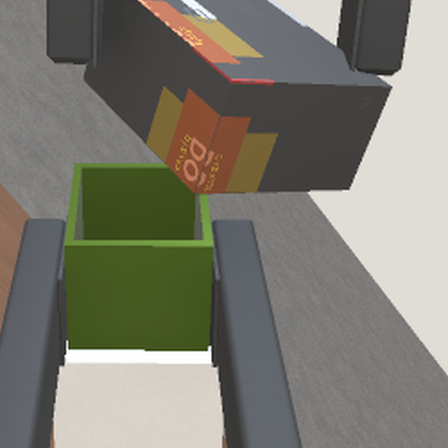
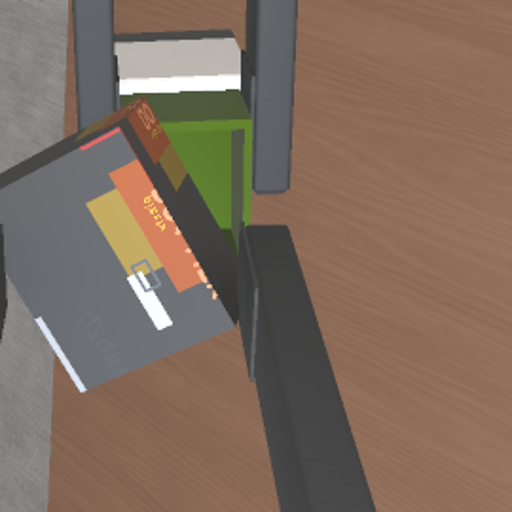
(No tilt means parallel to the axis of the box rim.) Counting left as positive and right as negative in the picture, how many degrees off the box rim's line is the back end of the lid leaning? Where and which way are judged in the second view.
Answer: 15°
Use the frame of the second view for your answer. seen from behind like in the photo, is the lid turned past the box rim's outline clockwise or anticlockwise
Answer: anticlockwise
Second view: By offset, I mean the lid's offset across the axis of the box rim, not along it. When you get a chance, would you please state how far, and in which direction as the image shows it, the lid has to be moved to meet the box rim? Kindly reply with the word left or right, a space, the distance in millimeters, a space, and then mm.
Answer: right 12 mm
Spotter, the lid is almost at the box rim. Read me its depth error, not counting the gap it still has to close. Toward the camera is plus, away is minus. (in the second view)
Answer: +2 mm
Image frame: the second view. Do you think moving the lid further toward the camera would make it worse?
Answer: Yes
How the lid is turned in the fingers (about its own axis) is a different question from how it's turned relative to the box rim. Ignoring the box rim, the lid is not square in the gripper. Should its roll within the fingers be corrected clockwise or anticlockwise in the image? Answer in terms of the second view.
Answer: Clockwise
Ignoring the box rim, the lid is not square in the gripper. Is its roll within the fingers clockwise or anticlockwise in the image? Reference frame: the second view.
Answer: Anticlockwise
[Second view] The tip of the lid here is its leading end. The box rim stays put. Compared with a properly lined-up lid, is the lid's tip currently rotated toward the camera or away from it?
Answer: The tip is rotated 3° away from the camera.
